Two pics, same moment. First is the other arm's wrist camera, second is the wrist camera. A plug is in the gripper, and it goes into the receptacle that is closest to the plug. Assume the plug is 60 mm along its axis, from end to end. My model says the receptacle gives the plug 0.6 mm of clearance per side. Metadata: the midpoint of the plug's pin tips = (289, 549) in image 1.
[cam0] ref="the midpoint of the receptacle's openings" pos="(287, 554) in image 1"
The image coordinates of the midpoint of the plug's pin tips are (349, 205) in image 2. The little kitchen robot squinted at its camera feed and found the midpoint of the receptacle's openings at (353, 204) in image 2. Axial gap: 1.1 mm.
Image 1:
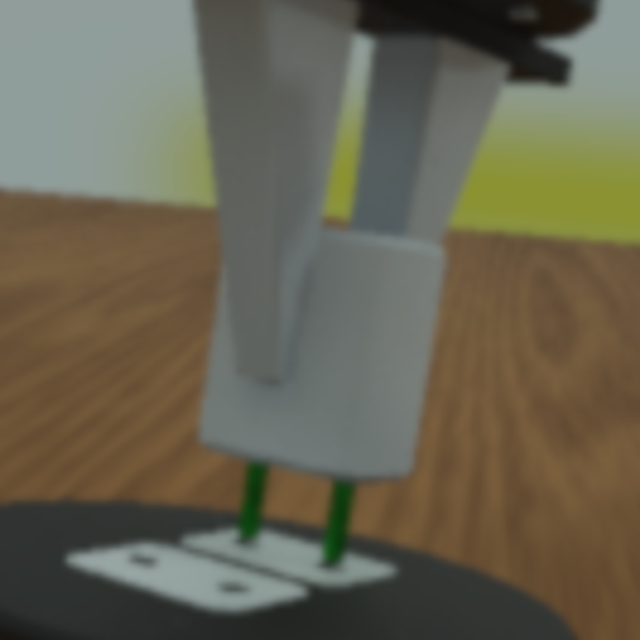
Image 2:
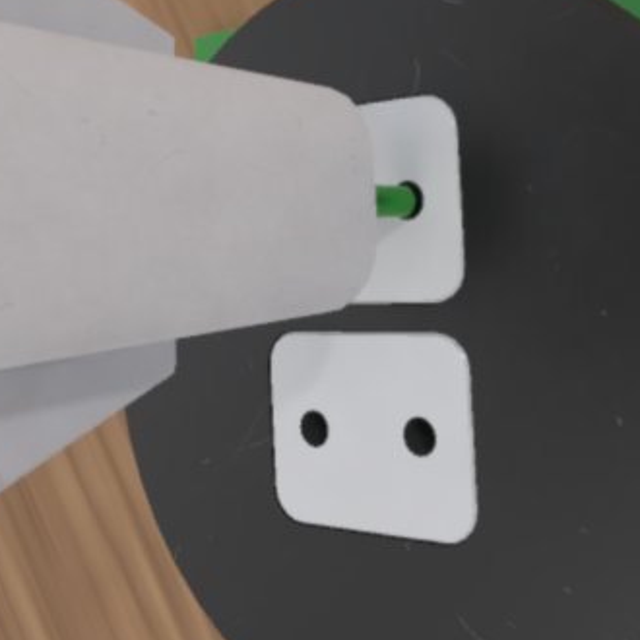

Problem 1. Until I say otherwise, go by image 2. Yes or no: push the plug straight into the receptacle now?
Yes. It's lined up and straight, so guide it straight in.
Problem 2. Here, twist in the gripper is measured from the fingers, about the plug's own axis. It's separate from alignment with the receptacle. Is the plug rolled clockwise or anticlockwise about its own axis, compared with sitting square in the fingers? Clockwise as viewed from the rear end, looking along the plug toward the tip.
Anticlockwise
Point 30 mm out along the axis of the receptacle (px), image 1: (311, 398)
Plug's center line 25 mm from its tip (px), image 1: (308, 419)
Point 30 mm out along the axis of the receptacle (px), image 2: (172, 204)
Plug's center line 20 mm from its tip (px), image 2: (238, 205)
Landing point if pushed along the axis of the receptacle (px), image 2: (354, 205)
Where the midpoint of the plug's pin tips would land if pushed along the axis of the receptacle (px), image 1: (288, 555)
